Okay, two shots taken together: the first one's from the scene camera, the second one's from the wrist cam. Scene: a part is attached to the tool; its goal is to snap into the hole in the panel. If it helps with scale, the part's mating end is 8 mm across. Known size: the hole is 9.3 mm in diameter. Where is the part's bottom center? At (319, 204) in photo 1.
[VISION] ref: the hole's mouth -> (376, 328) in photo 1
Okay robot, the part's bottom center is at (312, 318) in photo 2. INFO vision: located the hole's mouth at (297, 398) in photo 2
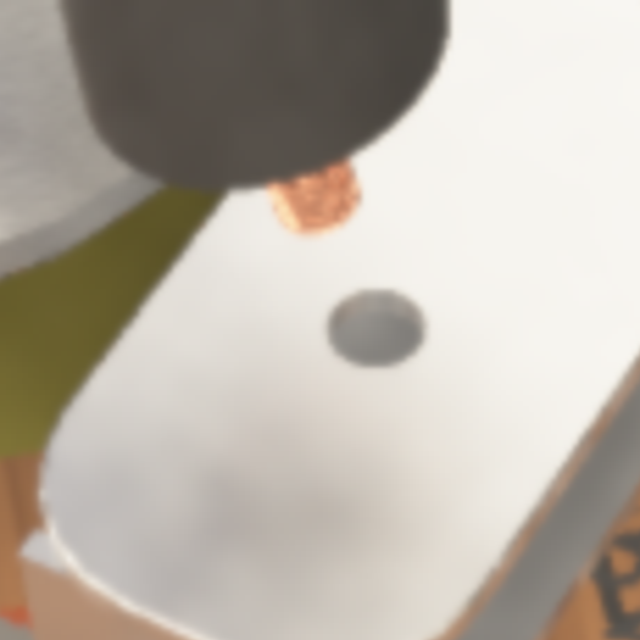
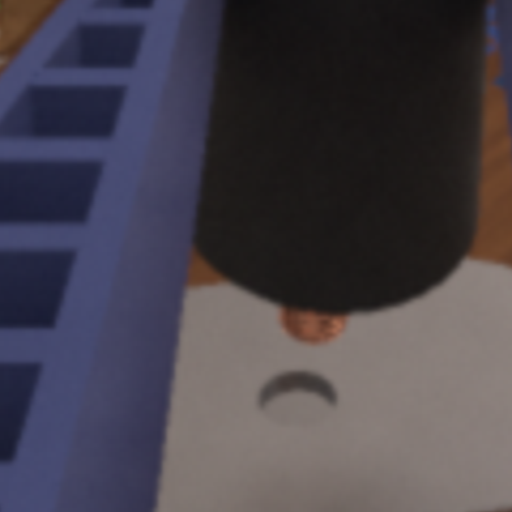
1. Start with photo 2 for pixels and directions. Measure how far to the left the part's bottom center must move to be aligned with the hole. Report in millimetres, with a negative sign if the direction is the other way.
2
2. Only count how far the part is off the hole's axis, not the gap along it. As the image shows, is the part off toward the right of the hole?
Yes
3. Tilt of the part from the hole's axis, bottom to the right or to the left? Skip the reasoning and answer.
Left
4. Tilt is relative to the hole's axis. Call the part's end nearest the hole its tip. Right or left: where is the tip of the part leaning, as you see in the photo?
left
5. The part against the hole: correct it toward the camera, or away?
away
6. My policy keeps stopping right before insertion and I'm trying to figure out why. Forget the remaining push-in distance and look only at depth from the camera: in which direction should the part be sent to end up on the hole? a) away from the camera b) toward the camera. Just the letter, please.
a
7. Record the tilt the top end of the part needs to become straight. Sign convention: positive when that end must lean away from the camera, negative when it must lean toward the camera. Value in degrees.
10°
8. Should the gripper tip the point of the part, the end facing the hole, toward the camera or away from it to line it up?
Toward the camera
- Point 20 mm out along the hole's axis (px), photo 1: (369, 174)
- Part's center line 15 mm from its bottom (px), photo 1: (276, 81)
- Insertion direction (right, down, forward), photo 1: [0.00, 0.44, 0.90]
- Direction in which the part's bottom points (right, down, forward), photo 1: [0.20, 0.45, 0.87]
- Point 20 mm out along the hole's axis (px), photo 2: (294, 257)
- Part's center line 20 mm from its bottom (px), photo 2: (329, 187)
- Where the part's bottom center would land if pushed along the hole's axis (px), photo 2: (314, 424)
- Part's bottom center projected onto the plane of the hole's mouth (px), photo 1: (326, 319)
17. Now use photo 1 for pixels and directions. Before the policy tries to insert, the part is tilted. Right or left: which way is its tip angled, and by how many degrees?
Right, 11 degrees
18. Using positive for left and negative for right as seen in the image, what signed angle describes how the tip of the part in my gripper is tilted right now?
-11°
